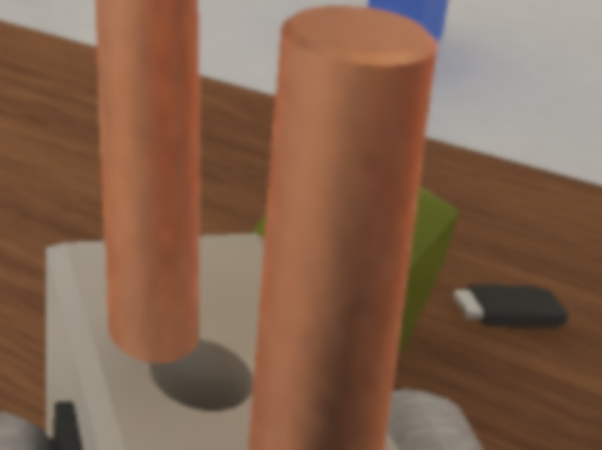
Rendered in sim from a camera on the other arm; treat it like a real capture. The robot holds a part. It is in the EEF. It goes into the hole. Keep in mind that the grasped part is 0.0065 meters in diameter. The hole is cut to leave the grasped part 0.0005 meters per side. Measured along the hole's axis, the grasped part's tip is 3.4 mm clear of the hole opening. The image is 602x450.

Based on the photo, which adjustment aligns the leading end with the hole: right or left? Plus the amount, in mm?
Right, 3.5 mm
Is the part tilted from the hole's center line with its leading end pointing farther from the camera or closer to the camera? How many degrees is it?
Farther, 3°
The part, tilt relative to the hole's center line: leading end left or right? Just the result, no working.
Right
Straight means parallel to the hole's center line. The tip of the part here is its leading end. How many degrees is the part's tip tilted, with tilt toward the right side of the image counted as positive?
3°
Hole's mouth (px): (200, 373)
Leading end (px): (153, 333)
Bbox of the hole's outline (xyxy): [149, 338, 253, 411]
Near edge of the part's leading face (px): (150, 366)
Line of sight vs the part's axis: 48°
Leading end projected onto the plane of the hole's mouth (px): (151, 371)
